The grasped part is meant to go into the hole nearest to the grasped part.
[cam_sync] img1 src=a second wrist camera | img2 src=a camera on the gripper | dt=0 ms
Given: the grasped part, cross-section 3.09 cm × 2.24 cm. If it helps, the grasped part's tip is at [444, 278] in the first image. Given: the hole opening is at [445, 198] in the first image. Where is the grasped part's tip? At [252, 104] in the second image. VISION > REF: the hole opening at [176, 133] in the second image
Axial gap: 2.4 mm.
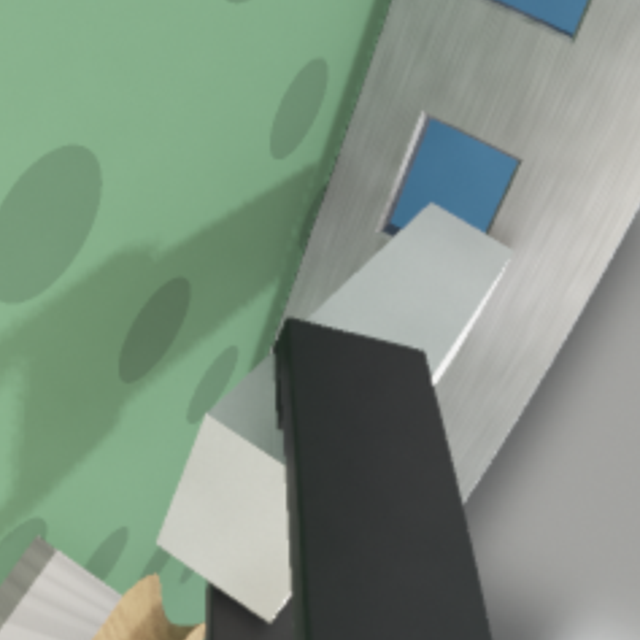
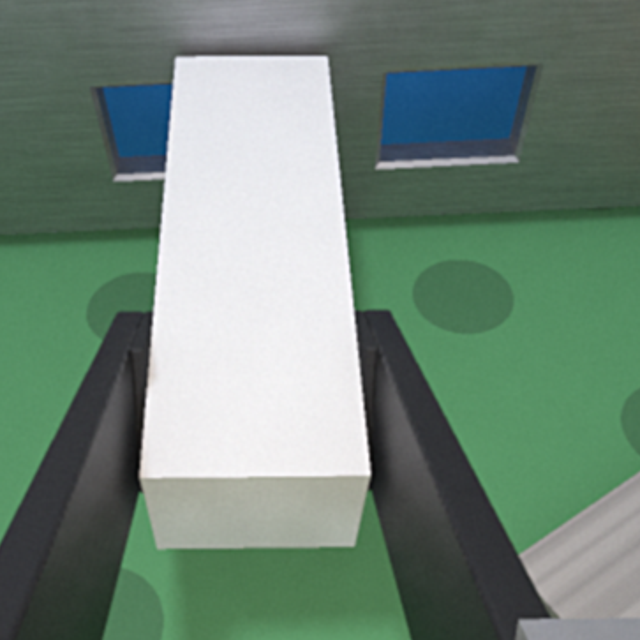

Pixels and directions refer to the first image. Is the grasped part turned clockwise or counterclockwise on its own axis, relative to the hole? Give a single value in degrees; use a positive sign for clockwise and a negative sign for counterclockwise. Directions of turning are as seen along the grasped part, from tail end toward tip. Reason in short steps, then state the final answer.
Across its tip, its midline runs from [405, 255] to [484, 303]
Matched to the hole, that would run from [404, 257] to [485, 301]
So it's rolled about 3° clockwise
So: 3

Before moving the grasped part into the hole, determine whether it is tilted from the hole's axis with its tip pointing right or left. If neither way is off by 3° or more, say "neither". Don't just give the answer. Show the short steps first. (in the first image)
Tip at [444, 278]
50 mm back along its center line: [367, 375]
If it were straight, that would be at [367, 375]
The difference has a component of 0.1 px left
At about 5.05 px/mm, that's 0.1 / 5.05 = 0.0 mm
Its tail end leans asin(0.0 / 50) = 0° that way
So: neither

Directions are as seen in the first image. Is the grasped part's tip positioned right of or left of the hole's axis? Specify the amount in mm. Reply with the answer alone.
2.7 mm right

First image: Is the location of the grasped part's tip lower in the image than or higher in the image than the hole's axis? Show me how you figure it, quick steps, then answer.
Tip at [444, 278], hole at [445, 198]
Gap along the axis ≈ 2.4 mm
Pushed straight in, it lands at [447, 275]
Its miss has a component of 75.1 px down in the image
Scale that way ≈ 3.92 px/mm
Offset = 75.1 / 3.92 = 19.2 mm
So: Lower
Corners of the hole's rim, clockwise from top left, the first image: [424, 116], [516, 162], [463, 276], [379, 231]
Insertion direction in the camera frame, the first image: [0.50, -0.44, 0.75]
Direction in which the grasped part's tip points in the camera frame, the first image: [0.50, -0.44, 0.75]
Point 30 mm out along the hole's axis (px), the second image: [169, 224]
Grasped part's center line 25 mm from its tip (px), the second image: [252, 181]
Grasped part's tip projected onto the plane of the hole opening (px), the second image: [252, 97]

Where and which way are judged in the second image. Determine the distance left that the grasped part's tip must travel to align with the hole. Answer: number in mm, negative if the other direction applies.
16.4

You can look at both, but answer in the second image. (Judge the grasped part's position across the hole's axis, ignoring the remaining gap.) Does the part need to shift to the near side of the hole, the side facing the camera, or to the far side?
far
